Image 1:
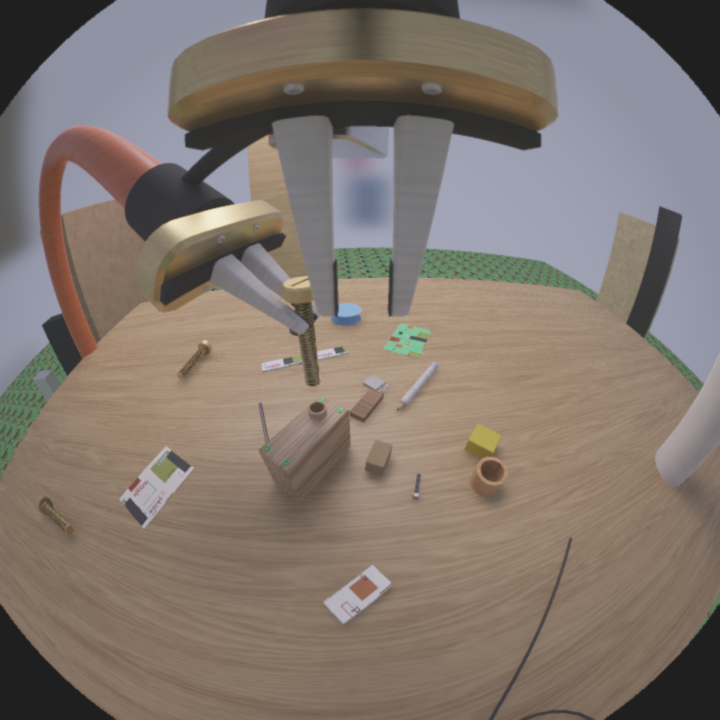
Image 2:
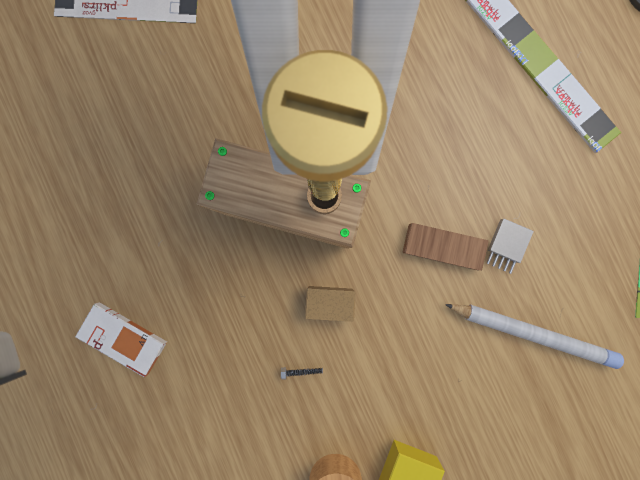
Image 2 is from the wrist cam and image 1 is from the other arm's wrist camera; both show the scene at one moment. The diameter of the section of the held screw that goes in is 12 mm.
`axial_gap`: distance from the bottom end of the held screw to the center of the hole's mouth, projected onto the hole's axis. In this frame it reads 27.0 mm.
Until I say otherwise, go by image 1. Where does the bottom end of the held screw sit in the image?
(313, 382)
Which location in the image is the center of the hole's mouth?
(317, 407)
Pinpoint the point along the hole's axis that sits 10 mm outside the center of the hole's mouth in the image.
(315, 398)
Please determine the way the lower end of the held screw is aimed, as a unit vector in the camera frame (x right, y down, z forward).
[0.01, 0.81, 0.59]
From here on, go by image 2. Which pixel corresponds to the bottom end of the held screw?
(324, 185)
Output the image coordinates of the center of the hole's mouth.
(324, 195)
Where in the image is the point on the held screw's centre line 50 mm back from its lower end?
(324, 149)
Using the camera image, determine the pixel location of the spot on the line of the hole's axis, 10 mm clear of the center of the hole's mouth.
(324, 191)
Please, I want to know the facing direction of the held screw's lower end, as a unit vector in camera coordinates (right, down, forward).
[0.01, 0.04, 1.00]
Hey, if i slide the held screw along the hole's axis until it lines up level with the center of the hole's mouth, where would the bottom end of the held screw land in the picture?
(324, 195)
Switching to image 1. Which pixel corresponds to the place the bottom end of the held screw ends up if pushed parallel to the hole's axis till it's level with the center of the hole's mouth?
(317, 407)
